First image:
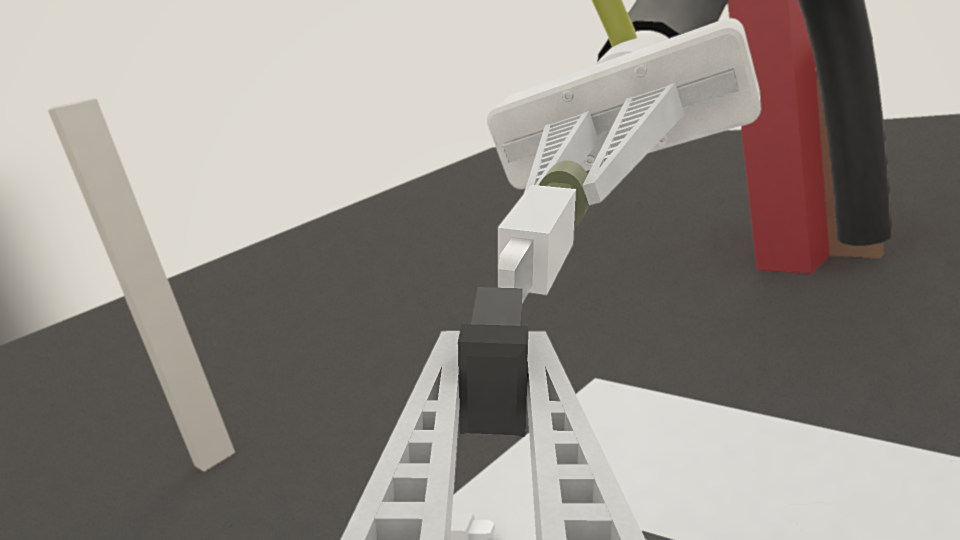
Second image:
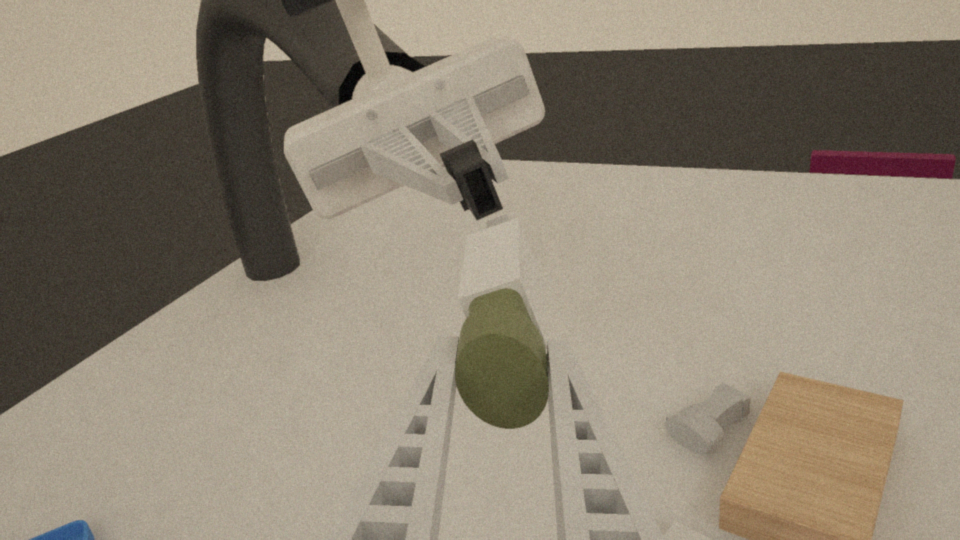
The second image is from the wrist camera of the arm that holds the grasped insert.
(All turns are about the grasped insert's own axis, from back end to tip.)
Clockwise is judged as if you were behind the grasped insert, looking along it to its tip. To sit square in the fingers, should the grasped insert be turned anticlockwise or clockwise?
Clockwise

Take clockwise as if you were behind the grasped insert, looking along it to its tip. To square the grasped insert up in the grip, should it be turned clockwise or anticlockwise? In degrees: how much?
Clockwise, 22°

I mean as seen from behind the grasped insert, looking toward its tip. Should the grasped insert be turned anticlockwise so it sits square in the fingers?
No
